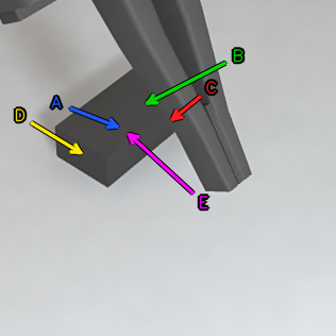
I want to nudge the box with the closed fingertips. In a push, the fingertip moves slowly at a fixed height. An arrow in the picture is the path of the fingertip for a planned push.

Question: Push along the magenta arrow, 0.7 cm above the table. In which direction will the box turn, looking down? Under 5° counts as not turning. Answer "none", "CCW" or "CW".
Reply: none
